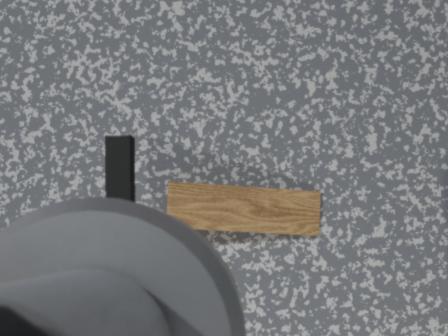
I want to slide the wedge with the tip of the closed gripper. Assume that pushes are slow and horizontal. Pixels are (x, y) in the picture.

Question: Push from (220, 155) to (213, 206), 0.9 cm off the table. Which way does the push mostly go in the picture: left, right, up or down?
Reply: down

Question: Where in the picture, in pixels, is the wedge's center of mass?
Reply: (225, 208)

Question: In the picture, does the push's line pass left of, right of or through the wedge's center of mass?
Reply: Left of it

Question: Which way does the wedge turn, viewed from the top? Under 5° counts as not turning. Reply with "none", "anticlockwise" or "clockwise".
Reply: anticlockwise
